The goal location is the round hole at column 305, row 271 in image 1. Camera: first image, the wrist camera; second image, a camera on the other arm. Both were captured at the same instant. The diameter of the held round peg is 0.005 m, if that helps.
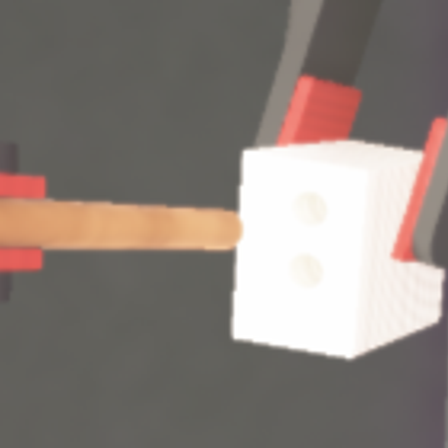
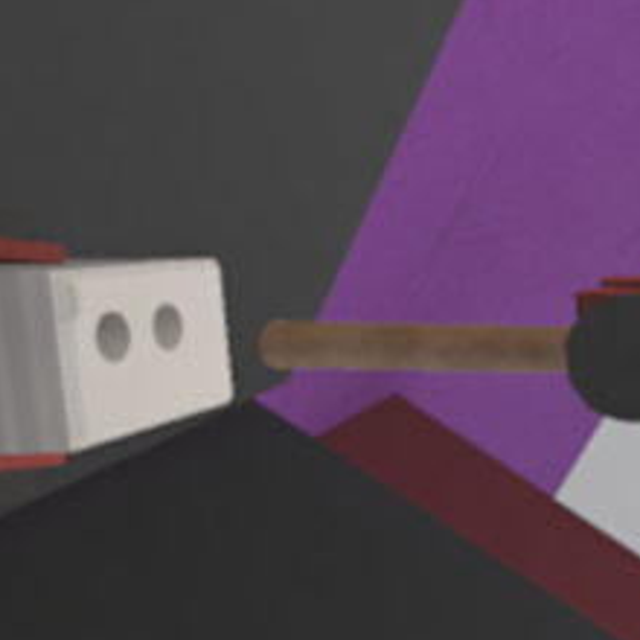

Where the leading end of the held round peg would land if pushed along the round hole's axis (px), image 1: (301, 214)
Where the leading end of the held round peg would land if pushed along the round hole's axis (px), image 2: (121, 347)
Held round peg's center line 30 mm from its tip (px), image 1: (10, 222)
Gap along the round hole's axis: 15 mm
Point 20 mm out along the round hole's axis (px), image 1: (199, 300)
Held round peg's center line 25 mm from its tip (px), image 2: (512, 348)
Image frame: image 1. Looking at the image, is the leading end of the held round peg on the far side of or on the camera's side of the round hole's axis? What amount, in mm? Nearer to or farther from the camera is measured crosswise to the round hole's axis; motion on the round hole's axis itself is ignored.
Camera's side, 2 mm
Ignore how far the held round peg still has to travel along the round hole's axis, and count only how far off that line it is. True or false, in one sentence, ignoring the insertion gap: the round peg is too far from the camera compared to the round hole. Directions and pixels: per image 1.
False, it is not too far from the camera.
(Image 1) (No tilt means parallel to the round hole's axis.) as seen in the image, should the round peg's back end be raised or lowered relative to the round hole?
it should be lowered.
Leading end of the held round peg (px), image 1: (226, 229)
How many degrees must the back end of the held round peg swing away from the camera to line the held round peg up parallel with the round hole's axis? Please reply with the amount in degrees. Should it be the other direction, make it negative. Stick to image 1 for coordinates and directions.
+3
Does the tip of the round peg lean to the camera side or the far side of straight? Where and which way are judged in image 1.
It leans to the far side, by 3°.
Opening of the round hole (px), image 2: (168, 327)
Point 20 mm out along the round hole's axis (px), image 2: (364, 323)
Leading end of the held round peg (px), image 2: (276, 343)
